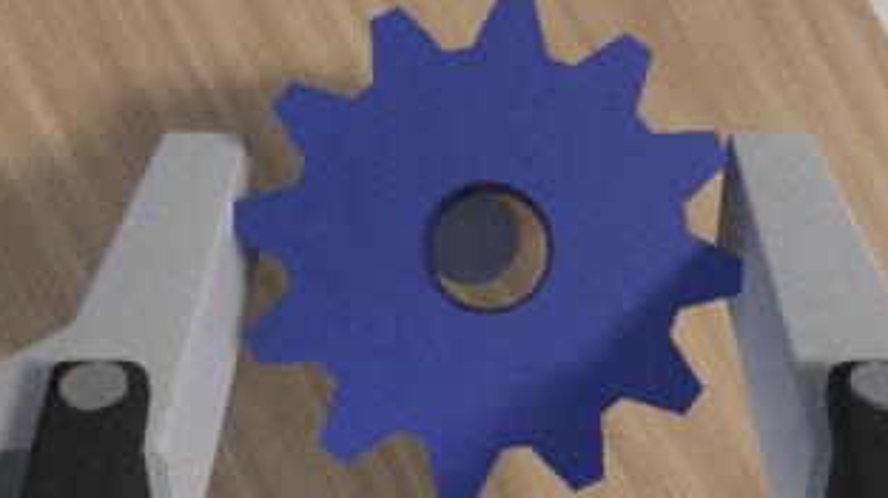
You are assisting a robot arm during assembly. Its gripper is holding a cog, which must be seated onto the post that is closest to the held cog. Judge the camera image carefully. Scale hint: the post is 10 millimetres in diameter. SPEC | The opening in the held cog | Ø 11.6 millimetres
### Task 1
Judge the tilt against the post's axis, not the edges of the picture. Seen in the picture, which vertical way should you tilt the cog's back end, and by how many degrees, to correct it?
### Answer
Down, 2°

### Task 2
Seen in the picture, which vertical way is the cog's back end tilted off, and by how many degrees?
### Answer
Up, 2°

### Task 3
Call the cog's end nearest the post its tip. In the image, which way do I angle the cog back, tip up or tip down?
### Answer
Tip up

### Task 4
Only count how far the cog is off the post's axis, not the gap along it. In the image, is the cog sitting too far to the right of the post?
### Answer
Yes

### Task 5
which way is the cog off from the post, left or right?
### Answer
right

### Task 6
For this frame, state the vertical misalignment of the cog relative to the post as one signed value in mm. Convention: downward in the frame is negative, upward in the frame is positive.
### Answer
-1.4 mm
